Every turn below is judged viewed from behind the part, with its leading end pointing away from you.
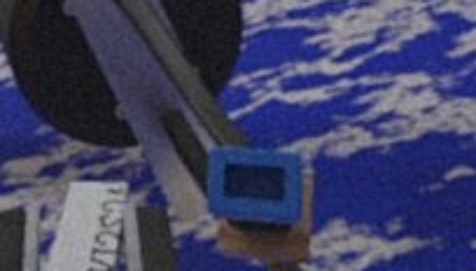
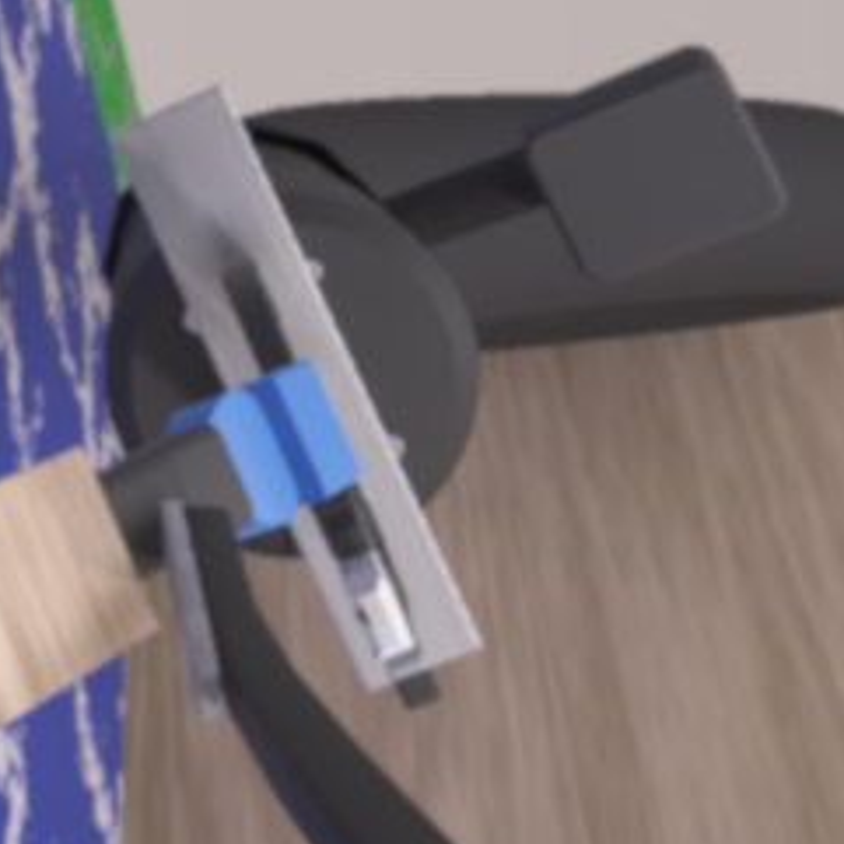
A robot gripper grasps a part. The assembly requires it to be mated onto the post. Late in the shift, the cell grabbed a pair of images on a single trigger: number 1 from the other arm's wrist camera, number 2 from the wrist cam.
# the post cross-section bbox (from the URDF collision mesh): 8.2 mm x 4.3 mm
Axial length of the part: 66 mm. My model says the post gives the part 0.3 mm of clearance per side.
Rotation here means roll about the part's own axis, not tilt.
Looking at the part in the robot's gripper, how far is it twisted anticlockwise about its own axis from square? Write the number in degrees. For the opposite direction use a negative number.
+28
